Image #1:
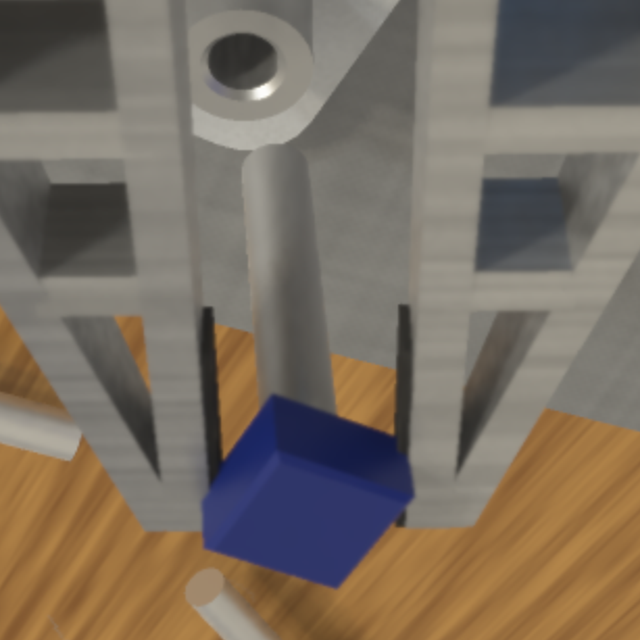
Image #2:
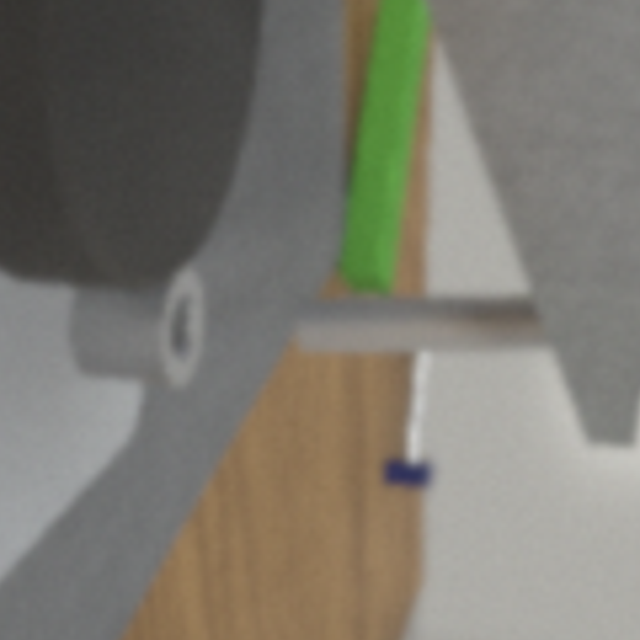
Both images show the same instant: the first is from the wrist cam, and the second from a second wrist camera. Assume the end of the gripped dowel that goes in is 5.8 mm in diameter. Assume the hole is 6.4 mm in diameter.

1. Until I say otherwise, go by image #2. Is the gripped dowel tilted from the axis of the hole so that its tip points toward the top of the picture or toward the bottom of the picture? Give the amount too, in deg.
6° down
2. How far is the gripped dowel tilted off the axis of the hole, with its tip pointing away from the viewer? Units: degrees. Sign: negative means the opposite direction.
+1
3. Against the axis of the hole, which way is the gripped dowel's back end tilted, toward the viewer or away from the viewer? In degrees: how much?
1° toward
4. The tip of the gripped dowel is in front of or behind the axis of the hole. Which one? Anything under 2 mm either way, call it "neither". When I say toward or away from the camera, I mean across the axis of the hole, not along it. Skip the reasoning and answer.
behind
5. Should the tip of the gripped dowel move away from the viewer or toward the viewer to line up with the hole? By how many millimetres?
2.8 mm toward
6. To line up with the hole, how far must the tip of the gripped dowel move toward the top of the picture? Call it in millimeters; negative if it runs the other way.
-1.4
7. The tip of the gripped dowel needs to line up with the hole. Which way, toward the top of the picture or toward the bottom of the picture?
down
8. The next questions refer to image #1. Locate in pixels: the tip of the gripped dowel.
(275,170)
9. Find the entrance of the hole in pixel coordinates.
(243,67)
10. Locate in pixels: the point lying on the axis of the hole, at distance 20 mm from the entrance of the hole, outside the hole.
(240,223)
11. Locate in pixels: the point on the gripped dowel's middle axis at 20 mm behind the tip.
(290,328)
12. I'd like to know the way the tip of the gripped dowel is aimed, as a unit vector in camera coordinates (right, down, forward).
[-0.08, -0.71, 0.70]
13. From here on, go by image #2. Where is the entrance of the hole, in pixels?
(183,327)
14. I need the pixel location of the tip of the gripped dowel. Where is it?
(303,325)
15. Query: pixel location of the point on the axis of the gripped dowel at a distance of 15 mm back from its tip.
(442,323)
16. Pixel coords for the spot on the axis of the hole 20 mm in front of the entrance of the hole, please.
(366,344)
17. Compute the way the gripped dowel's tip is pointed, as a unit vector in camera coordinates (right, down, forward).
[-1.00, 0.02, 0.03]
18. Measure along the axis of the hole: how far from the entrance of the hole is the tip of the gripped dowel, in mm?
12.4 mm
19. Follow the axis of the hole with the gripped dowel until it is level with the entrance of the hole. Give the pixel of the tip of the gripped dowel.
(193,315)
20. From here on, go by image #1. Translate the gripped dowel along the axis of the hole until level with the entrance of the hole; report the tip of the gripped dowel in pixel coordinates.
(275,77)
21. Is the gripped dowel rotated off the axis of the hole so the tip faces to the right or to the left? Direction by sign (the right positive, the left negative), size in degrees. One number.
-3
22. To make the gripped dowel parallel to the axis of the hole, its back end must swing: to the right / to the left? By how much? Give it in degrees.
3° left
